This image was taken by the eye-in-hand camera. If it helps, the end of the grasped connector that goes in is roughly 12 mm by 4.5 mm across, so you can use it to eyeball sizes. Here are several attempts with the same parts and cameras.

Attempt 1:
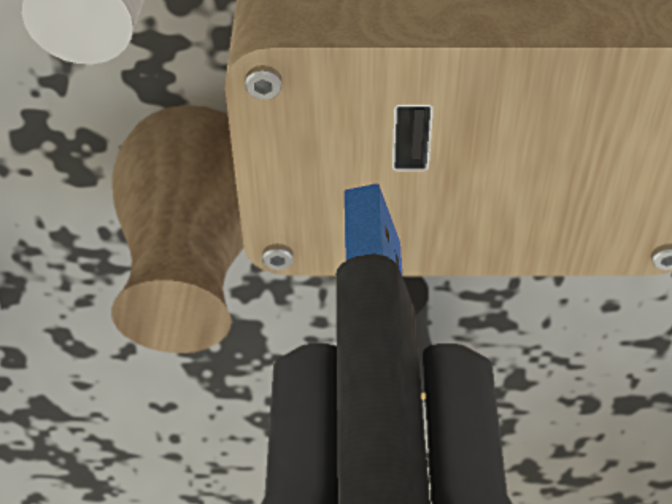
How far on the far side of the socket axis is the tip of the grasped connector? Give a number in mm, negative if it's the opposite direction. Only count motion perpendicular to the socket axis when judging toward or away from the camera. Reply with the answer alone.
-5.6
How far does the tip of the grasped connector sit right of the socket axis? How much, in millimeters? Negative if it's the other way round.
-5.7
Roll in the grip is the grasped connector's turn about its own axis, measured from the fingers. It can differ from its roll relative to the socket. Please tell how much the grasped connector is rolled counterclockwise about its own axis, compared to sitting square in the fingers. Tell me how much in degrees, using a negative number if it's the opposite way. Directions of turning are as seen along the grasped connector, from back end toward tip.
15.3
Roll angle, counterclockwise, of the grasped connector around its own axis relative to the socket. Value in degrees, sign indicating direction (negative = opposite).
15.3
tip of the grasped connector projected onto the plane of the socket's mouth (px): [370, 111]

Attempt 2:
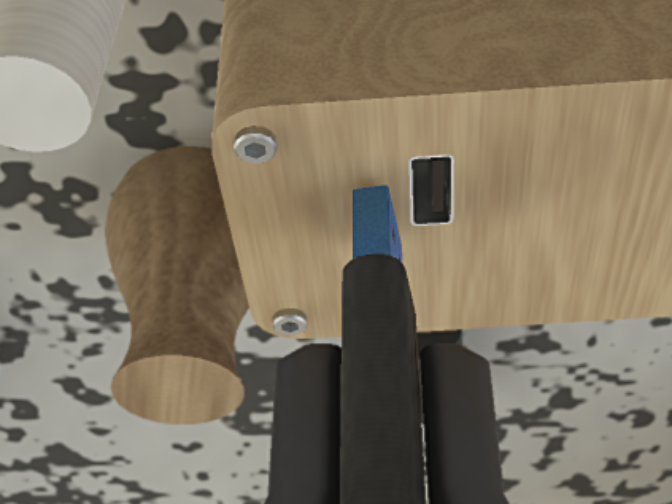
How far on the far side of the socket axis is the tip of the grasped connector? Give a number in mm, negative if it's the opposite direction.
2.8
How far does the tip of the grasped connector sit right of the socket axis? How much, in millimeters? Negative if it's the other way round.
-7.1
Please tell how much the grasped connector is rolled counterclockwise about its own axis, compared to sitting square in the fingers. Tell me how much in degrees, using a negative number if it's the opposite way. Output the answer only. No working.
10.5
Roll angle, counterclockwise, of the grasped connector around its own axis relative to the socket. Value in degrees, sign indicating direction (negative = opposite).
6.8
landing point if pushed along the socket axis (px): [377, 210]

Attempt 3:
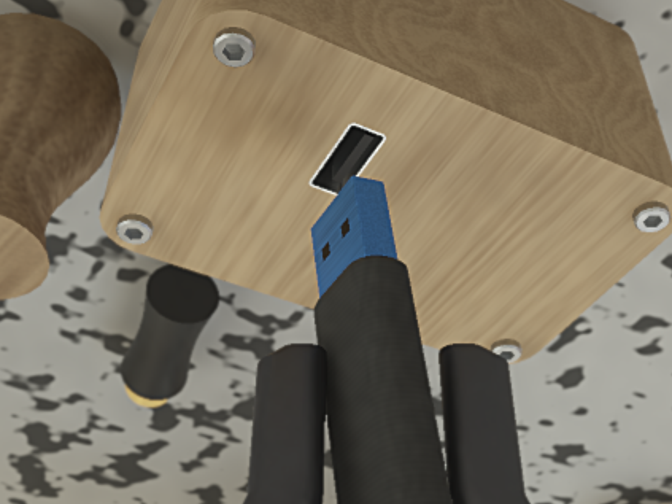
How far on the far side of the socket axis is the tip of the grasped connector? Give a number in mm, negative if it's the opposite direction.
-2.2
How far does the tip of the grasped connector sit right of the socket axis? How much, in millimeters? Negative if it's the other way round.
0.0
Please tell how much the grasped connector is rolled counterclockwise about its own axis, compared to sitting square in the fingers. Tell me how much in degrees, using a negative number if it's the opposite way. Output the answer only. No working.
-27.3
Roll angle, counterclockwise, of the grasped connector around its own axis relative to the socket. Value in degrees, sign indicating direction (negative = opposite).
1.0
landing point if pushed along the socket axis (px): [346, 148]

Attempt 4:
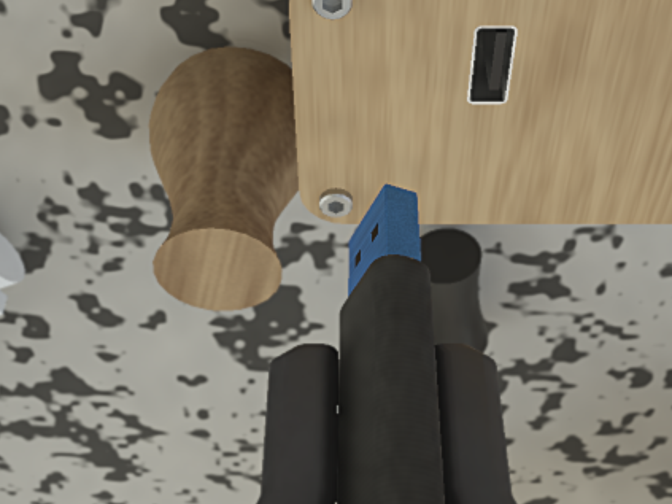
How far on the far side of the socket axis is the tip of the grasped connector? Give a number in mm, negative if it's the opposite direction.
8.5
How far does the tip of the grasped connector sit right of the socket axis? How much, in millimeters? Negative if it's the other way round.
-15.8
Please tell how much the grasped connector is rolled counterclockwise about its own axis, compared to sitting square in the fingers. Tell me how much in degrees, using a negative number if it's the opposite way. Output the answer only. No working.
-22.7
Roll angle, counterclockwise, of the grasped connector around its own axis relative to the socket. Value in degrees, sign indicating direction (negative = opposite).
-22.7
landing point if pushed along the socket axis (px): [379, 124]

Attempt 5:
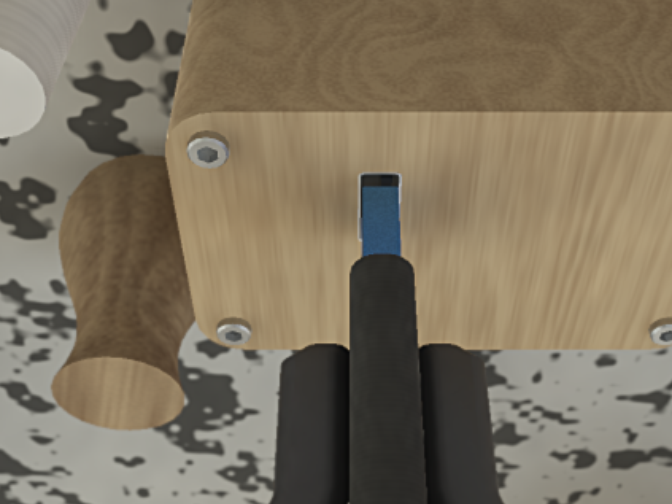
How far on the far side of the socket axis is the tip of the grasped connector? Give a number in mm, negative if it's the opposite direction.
0.0
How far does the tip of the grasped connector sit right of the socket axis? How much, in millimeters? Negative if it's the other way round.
0.0
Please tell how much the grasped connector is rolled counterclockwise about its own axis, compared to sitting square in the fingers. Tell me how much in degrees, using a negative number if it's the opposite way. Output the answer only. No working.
0.0
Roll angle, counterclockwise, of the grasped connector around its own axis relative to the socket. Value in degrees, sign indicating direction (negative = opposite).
0.0
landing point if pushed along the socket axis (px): [379, 208]

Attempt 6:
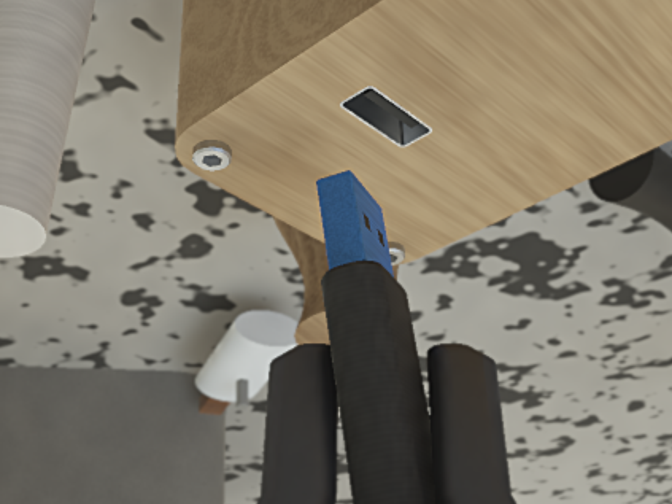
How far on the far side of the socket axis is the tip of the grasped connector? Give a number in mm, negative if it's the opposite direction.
1.1
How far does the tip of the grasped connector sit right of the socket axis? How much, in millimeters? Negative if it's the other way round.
-5.4
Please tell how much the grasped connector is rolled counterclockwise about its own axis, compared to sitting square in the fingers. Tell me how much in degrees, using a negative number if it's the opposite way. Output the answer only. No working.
19.8
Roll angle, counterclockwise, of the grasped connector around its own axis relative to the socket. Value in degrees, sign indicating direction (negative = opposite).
-20.8
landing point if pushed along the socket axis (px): [345, 126]

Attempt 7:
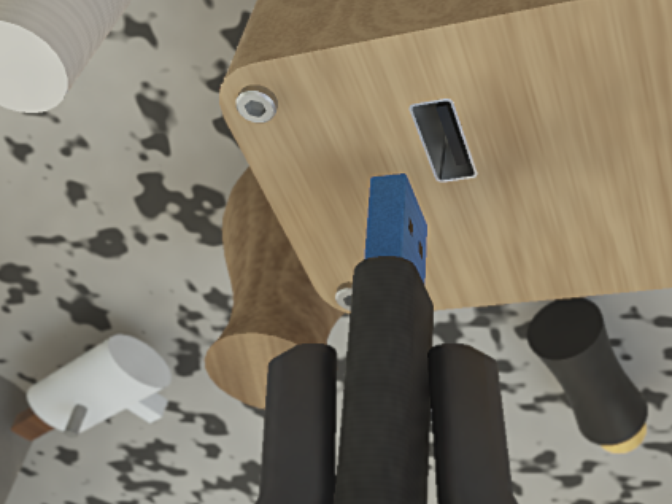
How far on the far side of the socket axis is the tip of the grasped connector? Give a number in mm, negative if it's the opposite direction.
6.5
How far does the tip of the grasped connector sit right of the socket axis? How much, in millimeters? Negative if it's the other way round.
-4.2
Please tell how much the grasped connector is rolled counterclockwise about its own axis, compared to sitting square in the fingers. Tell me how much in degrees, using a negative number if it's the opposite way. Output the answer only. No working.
16.1
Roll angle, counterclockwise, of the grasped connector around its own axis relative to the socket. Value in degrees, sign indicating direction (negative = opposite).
-4.6
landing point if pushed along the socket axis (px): [404, 174]

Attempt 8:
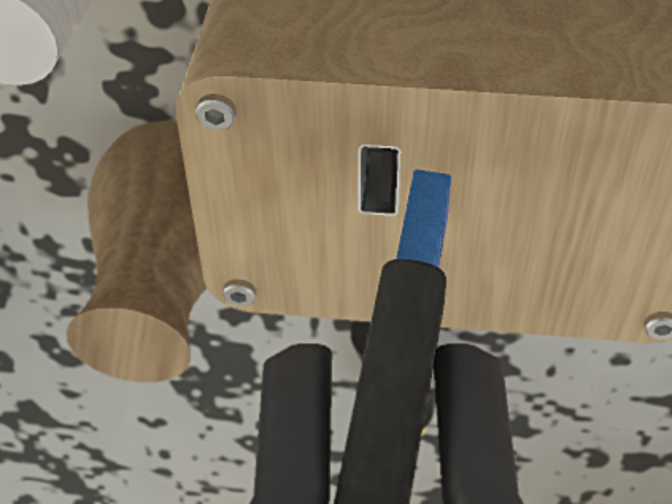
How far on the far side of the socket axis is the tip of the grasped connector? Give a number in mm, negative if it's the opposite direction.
-7.0
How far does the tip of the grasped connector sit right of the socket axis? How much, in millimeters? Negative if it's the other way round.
6.9
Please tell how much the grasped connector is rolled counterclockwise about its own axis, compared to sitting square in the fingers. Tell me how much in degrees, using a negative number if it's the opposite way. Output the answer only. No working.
2.7
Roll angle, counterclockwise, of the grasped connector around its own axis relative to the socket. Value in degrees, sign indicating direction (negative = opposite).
0.0
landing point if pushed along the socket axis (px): [434, 146]
